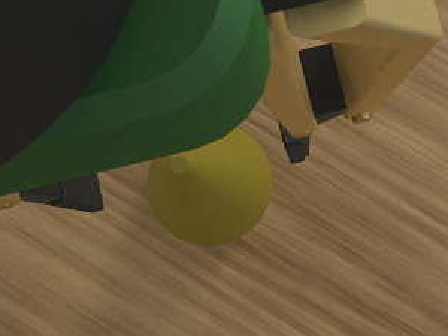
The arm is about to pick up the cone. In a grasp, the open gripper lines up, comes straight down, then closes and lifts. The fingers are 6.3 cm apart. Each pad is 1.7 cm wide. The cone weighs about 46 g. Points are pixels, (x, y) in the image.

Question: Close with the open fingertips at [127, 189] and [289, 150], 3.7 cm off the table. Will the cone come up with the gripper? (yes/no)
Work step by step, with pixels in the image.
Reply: Way in: clear.
The fingers overlap it by 2.0 cm from their tips.
Width at the pads: 2.2 cm
Once gripped, the pads press on it about 25° from head-on.
Weight: about 46 g
Center of mass: [202, 179], 0.0 cm horizontally from the middle of where it's gripped
The pads can hold that.
Answer: yes
